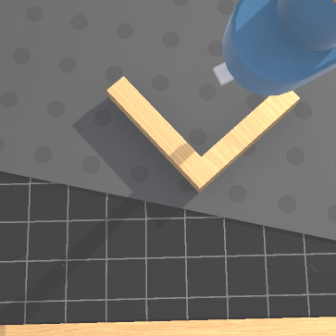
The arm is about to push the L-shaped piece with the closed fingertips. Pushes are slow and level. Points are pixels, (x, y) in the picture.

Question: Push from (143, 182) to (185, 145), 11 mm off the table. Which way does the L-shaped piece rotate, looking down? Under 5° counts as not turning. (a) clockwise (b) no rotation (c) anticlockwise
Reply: b
